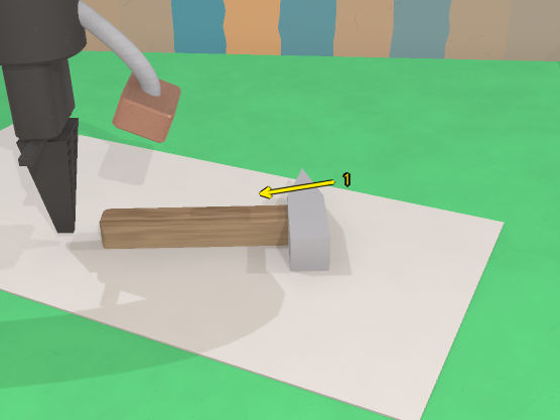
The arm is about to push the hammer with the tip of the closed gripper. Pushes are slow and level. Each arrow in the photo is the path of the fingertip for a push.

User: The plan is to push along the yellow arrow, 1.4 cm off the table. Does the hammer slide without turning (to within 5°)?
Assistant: No.

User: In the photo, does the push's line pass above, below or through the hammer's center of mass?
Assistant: Above it

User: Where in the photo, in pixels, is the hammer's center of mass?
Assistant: (297, 223)

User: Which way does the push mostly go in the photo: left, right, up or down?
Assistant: left

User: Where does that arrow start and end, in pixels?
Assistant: From (332, 182) to (261, 193)
